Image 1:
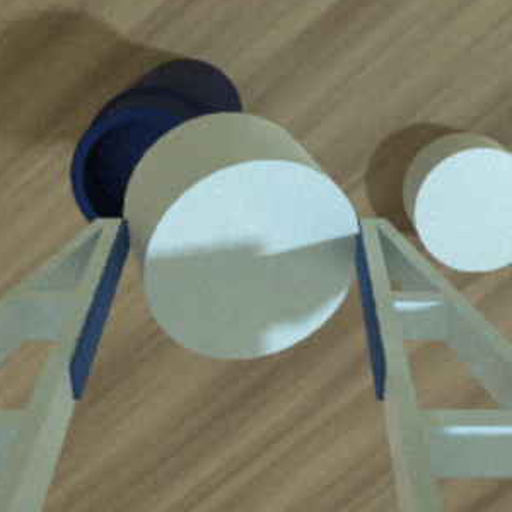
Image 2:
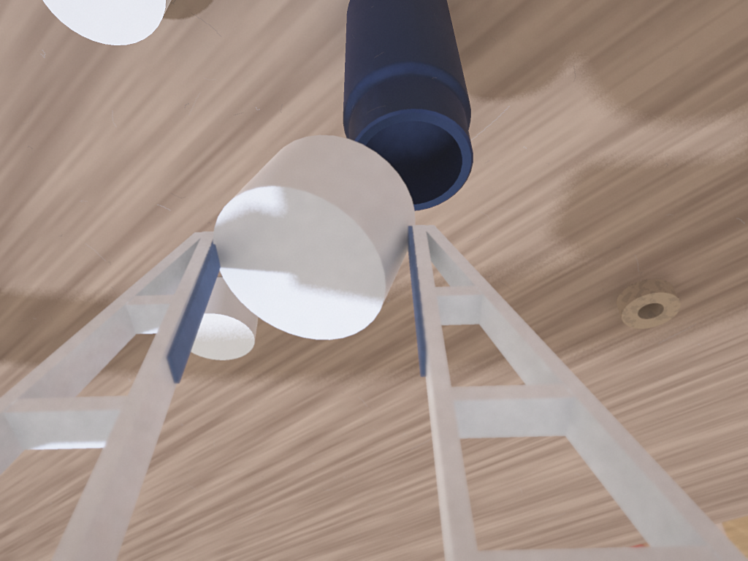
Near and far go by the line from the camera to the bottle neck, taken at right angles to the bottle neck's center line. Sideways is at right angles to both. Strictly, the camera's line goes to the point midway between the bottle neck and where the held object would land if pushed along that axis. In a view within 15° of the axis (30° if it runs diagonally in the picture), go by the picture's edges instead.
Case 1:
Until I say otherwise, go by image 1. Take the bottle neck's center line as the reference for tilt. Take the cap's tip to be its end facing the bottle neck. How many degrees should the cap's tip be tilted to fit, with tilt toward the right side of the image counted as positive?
20°

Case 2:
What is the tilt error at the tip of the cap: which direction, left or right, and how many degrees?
Left, 20°

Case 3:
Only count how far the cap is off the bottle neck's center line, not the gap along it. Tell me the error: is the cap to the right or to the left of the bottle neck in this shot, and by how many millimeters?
To the right, 14.2 millimeters

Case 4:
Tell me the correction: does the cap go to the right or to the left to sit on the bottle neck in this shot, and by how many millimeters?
To the left, 14.2 millimeters

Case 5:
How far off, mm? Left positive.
-14.2 mm
